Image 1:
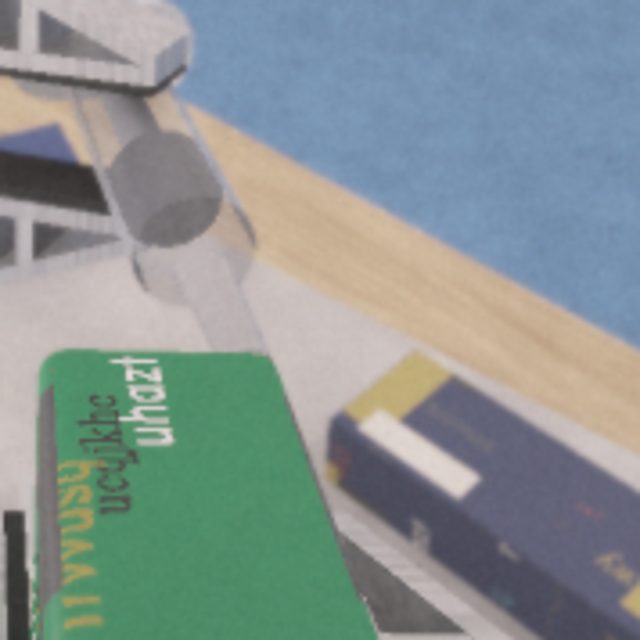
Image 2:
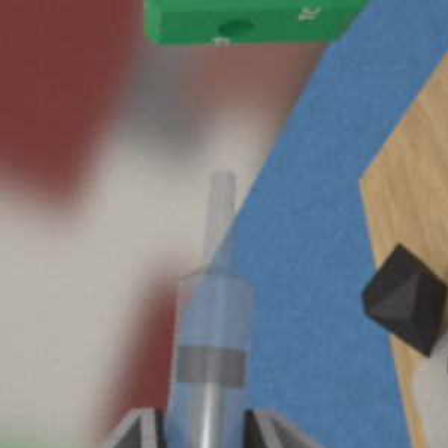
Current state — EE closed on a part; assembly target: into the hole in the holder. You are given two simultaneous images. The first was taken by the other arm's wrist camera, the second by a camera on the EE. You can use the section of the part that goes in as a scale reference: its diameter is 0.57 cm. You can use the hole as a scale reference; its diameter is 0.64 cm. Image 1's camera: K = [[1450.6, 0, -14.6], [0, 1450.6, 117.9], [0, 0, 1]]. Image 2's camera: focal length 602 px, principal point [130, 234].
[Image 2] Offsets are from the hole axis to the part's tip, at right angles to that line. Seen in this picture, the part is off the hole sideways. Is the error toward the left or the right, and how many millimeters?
Toward the left, 3.7 mm

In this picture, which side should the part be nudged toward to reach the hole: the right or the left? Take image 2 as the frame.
It should be nudged toward the right.

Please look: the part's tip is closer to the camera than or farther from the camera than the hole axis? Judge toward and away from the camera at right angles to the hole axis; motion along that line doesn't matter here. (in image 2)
Farther

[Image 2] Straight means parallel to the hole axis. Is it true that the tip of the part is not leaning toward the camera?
Yes

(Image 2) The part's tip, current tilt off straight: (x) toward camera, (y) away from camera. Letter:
y

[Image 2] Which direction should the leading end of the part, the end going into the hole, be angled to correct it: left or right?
left

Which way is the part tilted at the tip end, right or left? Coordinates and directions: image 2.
Right
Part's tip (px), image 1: [249, 369]
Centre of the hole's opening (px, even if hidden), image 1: [150, 533]
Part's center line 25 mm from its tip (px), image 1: [187, 237]
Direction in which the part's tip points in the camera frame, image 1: [0.10, 0.41, -0.91]
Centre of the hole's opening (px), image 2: [236, 28]
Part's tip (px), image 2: [223, 174]
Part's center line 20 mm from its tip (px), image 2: [216, 275]
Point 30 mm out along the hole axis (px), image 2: [245, 189]
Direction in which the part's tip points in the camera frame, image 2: [0.11, -0.96, 0.28]
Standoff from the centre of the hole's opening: 24.4 mm
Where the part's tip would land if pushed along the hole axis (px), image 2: [217, 55]
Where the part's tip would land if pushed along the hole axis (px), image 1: [297, 516]
